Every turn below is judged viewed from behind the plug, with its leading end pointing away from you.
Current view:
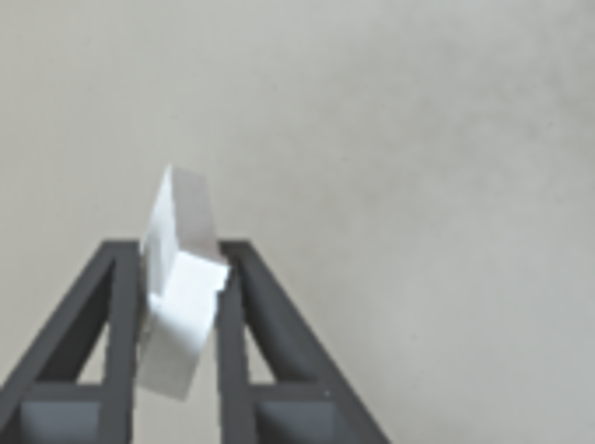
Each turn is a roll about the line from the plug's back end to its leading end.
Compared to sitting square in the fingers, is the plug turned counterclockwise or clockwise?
Clockwise
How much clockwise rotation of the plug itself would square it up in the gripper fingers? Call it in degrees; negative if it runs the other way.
-19
